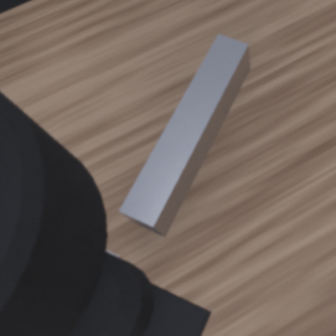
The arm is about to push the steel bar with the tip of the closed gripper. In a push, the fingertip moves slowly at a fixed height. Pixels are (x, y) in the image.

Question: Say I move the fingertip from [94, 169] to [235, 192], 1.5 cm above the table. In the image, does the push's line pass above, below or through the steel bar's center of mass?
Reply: Below it

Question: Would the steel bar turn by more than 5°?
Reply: Yes.
